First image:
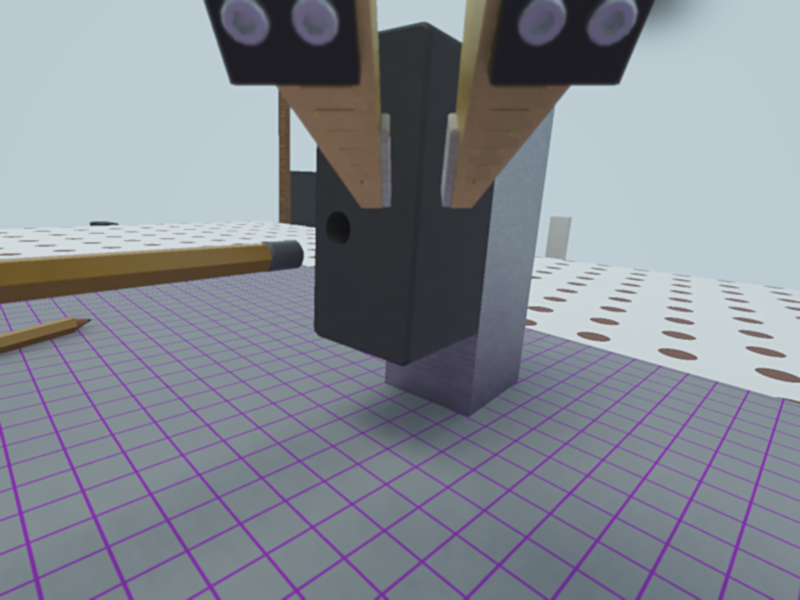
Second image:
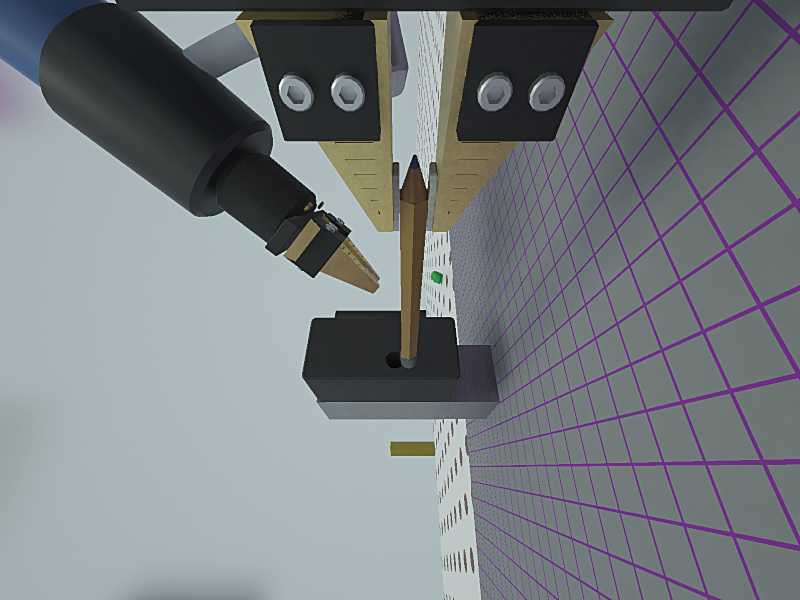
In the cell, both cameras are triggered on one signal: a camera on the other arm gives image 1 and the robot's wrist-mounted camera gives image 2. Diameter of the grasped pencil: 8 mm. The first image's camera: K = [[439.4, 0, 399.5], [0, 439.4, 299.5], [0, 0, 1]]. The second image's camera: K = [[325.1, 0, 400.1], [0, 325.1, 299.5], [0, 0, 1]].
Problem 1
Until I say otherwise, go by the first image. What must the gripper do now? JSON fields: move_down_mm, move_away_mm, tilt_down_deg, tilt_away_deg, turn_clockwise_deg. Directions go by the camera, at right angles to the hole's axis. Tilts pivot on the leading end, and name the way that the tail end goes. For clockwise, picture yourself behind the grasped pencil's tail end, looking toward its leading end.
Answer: {"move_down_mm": -6.4, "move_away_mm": -6.5, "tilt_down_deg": 0, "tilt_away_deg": 0, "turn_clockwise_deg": 0}
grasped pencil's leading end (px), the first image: (297,254)
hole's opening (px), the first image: (337,228)
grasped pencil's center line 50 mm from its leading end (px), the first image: (89,273)
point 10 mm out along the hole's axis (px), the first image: (310,229)
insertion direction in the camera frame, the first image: [0.62, -0.15, 0.77]
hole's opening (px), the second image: (394,359)
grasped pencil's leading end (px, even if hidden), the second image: (408,361)
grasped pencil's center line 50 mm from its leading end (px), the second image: (410,308)
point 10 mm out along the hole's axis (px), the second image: (394,351)
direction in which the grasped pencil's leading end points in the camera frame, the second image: [0.01, 0.56, 0.83]
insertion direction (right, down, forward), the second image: [0.01, 0.56, 0.83]
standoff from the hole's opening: 10.1 mm
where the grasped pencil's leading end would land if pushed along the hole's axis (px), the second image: (408,369)
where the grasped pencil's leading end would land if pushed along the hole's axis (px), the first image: (324,251)
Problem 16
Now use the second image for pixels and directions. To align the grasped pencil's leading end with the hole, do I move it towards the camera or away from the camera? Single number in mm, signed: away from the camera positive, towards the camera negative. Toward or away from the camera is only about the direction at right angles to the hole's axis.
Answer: 5.5
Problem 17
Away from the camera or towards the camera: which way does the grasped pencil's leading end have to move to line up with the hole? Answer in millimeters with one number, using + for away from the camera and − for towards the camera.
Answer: 5.5
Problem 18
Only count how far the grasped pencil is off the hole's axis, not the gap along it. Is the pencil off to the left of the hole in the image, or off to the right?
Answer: It's off to the right.
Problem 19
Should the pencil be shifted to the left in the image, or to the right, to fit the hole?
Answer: It should be shifted to the left.
